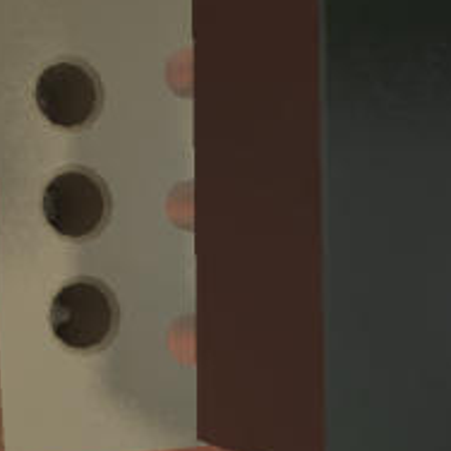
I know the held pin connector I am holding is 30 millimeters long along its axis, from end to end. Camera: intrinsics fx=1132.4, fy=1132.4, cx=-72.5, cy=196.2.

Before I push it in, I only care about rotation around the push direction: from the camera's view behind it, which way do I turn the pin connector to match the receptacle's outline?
Counterclockwise
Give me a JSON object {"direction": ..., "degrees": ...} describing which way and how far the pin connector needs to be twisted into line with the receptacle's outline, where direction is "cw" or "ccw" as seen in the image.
{"direction": "ccw", "degrees": 3}
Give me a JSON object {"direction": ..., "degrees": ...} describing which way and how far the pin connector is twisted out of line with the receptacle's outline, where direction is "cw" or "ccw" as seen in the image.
{"direction": "cw", "degrees": 3}
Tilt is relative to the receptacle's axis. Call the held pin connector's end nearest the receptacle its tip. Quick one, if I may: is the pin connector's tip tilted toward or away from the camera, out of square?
Away
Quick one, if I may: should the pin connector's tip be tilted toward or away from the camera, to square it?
Toward
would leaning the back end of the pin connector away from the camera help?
yes
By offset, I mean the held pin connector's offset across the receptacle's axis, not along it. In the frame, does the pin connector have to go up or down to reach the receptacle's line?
It has to go up in the frame.
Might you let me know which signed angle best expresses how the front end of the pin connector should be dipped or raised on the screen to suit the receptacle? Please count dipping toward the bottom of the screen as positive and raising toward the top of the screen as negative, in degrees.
+3°
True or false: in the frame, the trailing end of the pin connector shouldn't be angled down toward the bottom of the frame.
True
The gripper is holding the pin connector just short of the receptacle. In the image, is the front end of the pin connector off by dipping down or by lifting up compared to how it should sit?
up
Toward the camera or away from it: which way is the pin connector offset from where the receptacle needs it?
Away
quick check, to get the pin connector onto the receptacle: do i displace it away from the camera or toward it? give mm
toward the camera, 1.7 mm
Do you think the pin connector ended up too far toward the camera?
No
